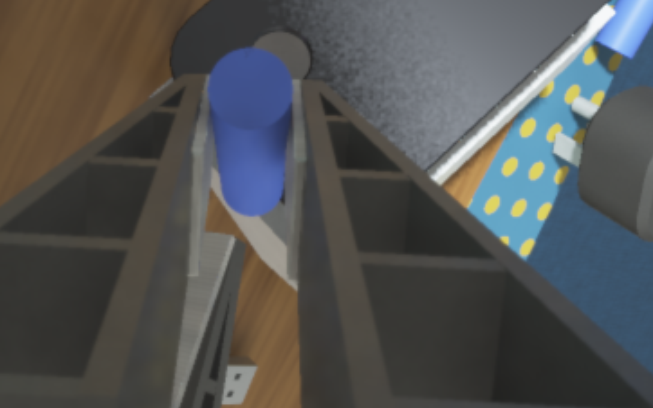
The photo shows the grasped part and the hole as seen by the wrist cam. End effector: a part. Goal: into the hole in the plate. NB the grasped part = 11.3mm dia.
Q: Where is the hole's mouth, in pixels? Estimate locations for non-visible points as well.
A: (279,58)

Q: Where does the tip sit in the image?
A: (251,185)

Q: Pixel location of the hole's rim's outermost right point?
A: (310,58)

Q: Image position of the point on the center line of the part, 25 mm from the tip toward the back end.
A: (251,155)

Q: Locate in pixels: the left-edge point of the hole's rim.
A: (248,58)

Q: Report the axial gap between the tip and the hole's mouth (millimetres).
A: 11.8

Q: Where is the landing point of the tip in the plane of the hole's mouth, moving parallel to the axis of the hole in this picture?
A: (251,198)

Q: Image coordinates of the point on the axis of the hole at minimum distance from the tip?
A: (282,39)

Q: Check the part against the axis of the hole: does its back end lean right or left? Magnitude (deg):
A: 1° left

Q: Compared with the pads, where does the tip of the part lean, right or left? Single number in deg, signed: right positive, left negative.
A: 1

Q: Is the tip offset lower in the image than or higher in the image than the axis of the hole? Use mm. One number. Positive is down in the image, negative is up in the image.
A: 28.0
